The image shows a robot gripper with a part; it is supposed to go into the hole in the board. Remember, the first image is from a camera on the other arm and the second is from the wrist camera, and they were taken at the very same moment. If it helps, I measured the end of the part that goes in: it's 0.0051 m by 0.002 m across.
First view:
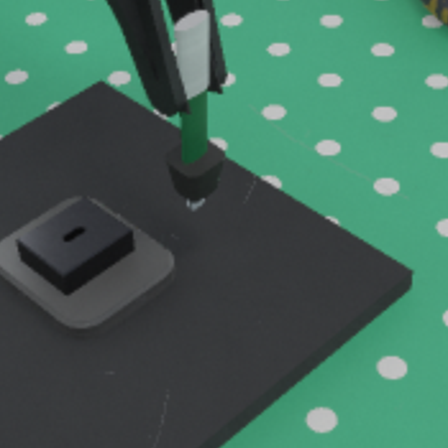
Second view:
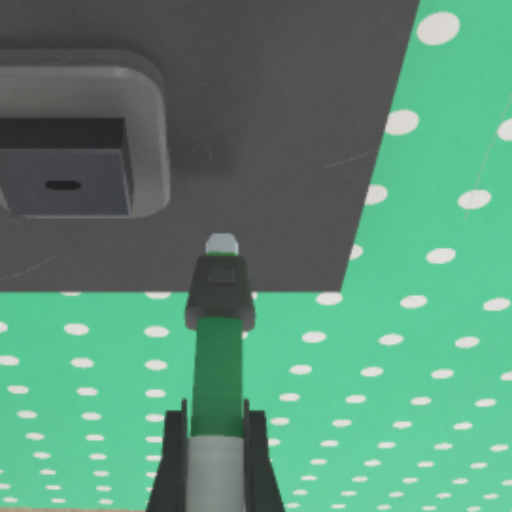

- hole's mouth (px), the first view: [73, 233]
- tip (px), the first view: [196, 205]
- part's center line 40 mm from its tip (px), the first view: [192, 60]
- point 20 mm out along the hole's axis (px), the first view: [60, 161]
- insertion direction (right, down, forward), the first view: [0.05, 0.69, 0.72]
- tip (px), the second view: [222, 235]
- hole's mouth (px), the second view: [62, 186]
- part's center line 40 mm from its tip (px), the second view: [215, 492]
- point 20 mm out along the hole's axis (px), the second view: [45, 303]
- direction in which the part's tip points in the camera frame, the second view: [0.03, -0.86, 0.51]
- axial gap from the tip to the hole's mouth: 0 mm
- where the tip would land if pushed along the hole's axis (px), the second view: [222, 234]
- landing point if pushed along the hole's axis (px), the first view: [196, 205]

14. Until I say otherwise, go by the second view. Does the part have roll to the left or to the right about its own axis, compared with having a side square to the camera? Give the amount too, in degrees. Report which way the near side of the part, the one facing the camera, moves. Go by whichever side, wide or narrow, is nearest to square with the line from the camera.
0°

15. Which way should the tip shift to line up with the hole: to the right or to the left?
left

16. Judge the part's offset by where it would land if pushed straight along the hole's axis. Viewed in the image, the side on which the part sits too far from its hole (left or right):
Right

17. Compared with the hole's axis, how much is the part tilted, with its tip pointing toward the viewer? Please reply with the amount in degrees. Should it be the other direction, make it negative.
5

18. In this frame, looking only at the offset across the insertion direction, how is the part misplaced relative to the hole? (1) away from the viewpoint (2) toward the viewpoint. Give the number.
1

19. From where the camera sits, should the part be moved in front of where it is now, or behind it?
in front
